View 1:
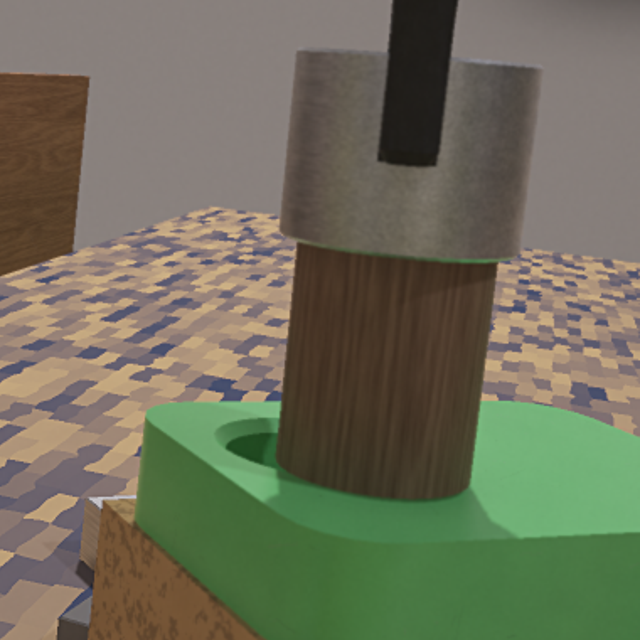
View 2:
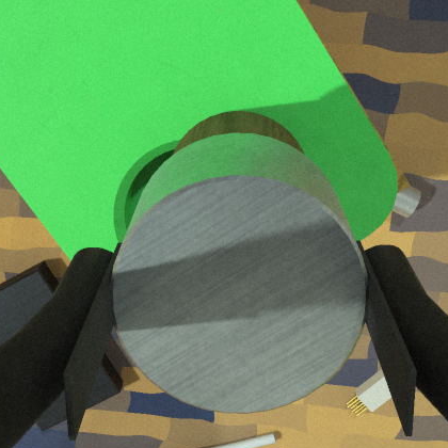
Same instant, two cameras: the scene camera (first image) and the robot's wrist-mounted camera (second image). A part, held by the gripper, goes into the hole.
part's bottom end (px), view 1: (371, 467)
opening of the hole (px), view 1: (320, 447)
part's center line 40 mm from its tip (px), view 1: (401, 203)
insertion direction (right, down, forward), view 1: [-0.10, 0.98, 0.18]
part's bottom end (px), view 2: (238, 181)
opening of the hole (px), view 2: (194, 218)
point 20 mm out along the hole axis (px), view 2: (189, 249)
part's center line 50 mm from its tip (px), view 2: (239, 271)
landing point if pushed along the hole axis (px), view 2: (238, 180)
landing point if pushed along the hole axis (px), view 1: (371, 471)
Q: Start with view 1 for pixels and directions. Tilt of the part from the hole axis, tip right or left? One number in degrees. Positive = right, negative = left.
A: +1
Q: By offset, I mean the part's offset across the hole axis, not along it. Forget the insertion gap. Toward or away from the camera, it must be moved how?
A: Away from the camera
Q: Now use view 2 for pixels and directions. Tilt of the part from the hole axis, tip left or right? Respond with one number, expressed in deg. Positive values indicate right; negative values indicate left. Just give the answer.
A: 0
